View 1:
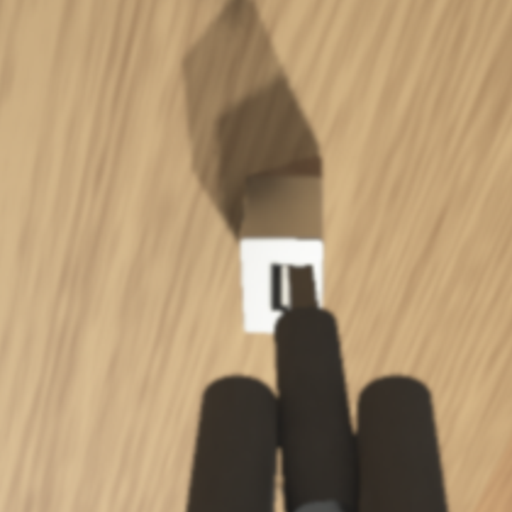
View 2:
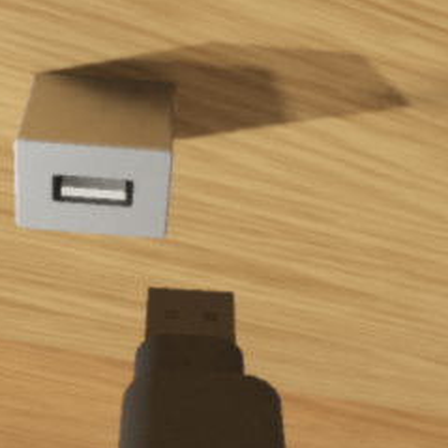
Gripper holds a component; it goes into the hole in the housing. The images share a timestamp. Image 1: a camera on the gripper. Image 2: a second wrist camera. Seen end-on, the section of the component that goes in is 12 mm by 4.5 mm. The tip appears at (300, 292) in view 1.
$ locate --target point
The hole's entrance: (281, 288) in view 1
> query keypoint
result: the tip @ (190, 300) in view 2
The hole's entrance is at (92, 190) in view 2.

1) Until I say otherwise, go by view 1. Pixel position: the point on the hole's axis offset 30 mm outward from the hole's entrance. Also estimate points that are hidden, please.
(276, 396)
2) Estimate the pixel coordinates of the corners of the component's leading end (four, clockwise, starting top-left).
(286, 263), (314, 262), (314, 319), (288, 320)
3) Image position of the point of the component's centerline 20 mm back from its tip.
(309, 374)
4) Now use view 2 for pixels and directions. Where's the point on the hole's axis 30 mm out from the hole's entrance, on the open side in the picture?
(74, 310)
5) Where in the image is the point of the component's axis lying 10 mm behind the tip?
(189, 349)
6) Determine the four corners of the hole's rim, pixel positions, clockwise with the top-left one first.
(51, 173), (134, 180), (132, 207), (51, 201)
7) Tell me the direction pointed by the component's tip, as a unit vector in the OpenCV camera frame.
[0.01, -0.67, 0.74]
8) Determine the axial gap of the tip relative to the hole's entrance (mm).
21 mm
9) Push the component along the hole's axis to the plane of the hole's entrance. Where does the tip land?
(190, 220)
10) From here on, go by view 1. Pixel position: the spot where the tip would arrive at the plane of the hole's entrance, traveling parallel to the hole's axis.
(302, 223)
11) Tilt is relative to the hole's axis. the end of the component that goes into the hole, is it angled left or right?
left
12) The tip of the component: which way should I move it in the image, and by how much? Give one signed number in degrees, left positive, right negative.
-4°
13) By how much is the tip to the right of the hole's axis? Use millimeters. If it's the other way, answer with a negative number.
3
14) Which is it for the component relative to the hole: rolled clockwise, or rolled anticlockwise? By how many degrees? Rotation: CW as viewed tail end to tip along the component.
Anticlockwise, 1°
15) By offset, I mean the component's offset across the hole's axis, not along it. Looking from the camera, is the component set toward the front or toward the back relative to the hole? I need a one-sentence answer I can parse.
It is set toward the front.
